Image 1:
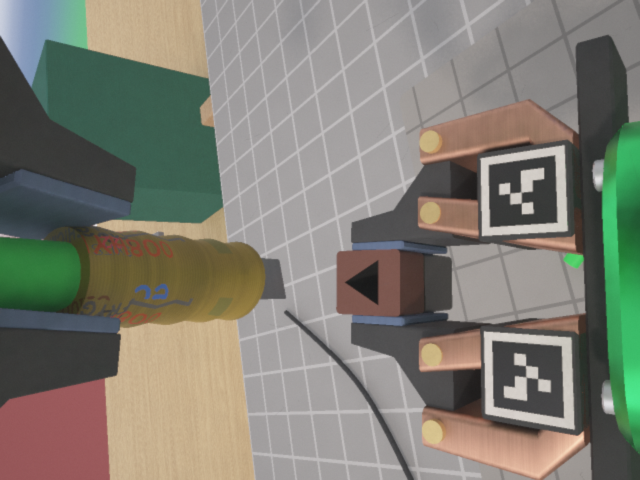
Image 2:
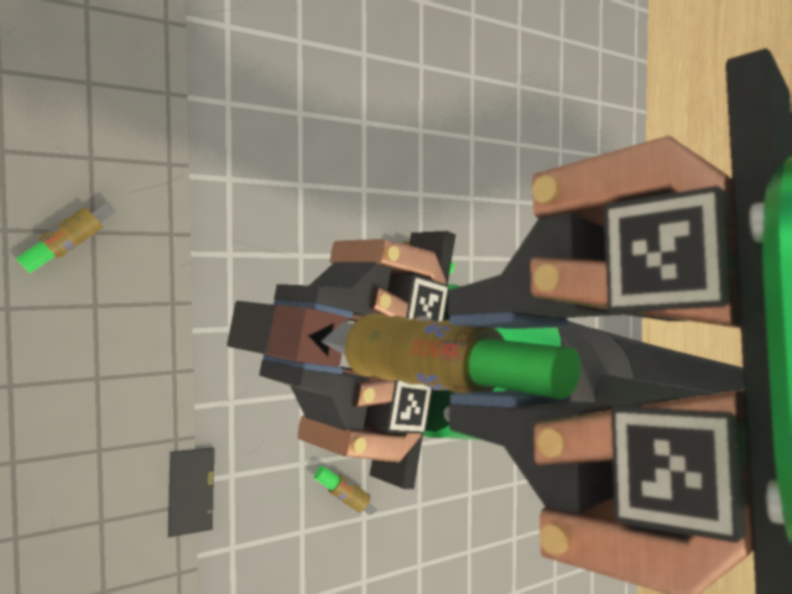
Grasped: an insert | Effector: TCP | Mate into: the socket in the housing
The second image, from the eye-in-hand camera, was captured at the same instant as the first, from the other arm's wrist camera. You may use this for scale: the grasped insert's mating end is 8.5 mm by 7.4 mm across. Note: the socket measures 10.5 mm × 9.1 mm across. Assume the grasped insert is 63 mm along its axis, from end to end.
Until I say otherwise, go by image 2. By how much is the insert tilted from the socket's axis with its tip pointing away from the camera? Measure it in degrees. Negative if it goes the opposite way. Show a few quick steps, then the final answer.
If it were straight, the insert would be seen about 43° from end-on
It's seen about 42° from end-on
Its tail end leans 43 - 42 = 1° towards the camera, so its tip points away from the camera
Answer: 1
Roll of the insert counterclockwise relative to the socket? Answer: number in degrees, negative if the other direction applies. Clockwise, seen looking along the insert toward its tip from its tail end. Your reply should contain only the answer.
14
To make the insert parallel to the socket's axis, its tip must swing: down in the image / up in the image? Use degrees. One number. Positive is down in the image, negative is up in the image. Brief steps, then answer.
Tip at [335, 339]
50 mm back along its center line: [505, 364]
If it were straight, that would be at [507, 366]
The difference has a component of 1.8 px up in the image
At about 5.08 px/mm, that's 1.8 / 5.08 = 0.4 mm
Its tail end leans asin(0.4 / 50) = 0° that way
Answer: 0
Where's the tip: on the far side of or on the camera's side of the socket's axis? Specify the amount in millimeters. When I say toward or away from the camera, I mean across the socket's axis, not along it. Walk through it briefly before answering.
Image 2: tip at [335, 339], socket at [323, 338]
Image 1: tip at [274, 281], socket at [366, 282]
Let g be the gap along the axis, d the offset away from image 2's camera, and s the offset downward in image 2
s ≈ -0.3 mm
In image 2 it looks 3.1 mm out along the axis: 0.67 g + 0.74 d = 3.1
In image 1 it looks 19.6 mm out along the axis: 0.48 g - 0.88 d - 0.02 s = 19.6
Solving: g = 18.2 mm, d = -12.3 mm
Answer: 12.3 mm to the camera's side
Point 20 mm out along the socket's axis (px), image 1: [318, 282]
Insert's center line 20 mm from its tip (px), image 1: [202, 280]
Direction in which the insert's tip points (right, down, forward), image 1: [0.56, 0.08, 0.83]
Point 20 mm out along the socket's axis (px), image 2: [373, 346]
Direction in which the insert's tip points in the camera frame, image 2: [-0.75, -0.05, 0.66]
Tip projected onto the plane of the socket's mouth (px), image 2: [290, 332]
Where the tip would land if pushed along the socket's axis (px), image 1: [322, 282]
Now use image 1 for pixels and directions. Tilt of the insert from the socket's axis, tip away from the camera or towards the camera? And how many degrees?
1° towards
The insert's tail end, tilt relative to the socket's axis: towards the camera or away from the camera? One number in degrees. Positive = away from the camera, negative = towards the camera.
1
